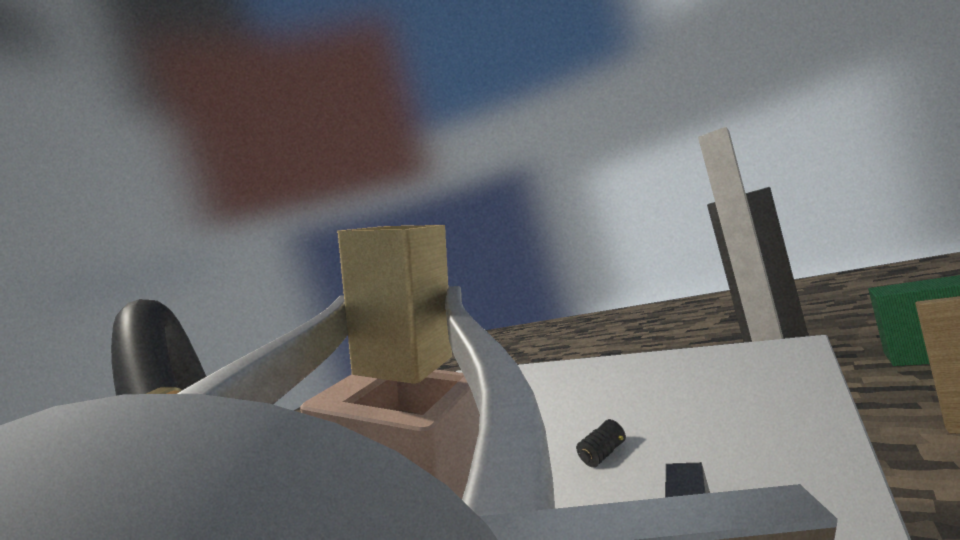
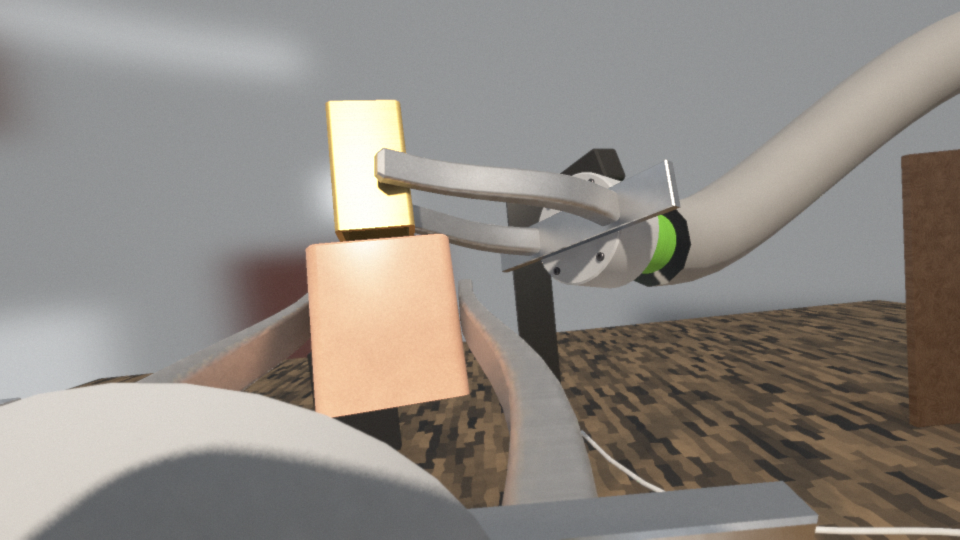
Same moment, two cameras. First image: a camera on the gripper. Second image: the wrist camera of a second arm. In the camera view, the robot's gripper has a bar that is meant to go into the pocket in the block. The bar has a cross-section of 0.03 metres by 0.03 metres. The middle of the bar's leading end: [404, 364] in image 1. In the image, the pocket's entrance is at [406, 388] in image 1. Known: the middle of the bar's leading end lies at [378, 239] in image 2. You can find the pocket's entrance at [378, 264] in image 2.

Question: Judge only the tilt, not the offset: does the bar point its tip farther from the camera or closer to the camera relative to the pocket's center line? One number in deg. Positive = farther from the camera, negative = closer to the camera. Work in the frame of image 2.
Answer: 0
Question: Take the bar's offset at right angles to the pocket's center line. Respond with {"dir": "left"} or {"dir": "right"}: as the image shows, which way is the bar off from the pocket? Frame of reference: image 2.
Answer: {"dir": "right"}
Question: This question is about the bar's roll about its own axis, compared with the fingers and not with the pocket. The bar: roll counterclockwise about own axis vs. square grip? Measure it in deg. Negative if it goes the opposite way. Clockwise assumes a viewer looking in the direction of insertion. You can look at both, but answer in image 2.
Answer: -24
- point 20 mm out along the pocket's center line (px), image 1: [403, 341]
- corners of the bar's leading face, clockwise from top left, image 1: [349, 374], [393, 348], [453, 355], [417, 384]
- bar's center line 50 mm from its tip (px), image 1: [394, 240]
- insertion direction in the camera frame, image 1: [0.04, 0.98, 0.17]
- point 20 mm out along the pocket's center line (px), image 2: [374, 218]
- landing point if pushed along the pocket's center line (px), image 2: [380, 264]
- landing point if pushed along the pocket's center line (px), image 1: [406, 388]
